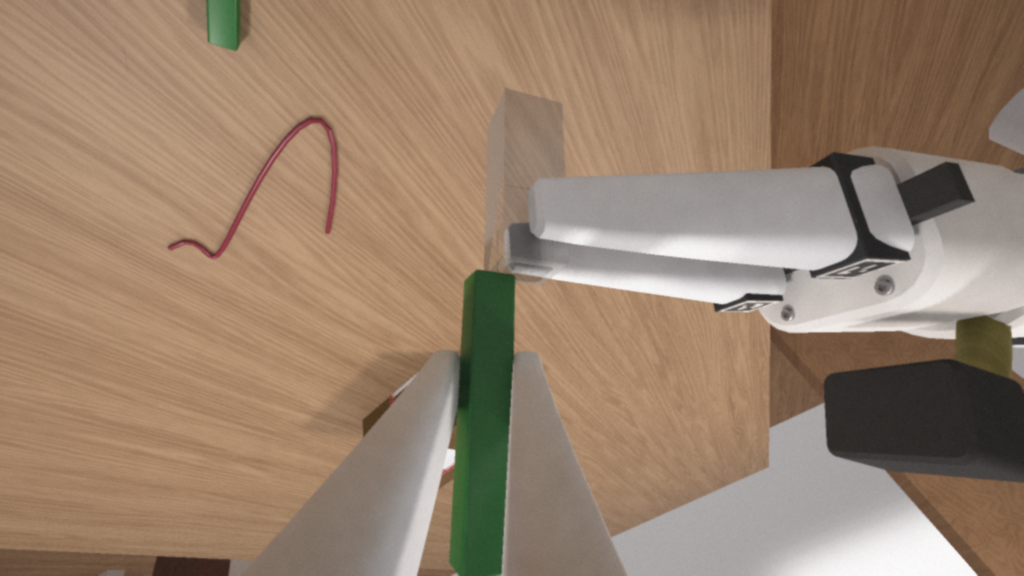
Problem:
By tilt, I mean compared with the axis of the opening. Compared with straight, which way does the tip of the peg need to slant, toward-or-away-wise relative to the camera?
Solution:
Away from the camera
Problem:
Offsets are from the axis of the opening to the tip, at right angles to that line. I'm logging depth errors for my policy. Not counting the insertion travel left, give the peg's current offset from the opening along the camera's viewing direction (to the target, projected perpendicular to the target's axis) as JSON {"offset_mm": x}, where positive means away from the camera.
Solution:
{"offset_mm": 2.6}
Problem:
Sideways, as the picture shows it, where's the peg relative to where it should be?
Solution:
Too far left
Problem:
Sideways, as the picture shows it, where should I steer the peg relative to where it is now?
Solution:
Further right
